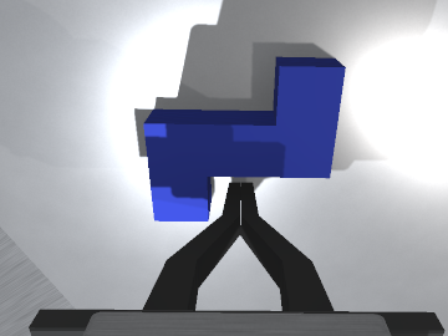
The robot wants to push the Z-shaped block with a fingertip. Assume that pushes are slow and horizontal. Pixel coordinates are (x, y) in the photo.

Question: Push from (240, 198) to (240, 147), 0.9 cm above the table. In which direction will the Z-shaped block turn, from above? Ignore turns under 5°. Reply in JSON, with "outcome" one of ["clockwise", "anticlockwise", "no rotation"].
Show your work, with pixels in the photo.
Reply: In the photo, it goes mostly up.
The center of mass is at (240, 143).
The push's line passes through the center of mass.
Pushing up, through the center of mass, slides it with almost no turn.
Answer: {"outcome": "no rotation"}
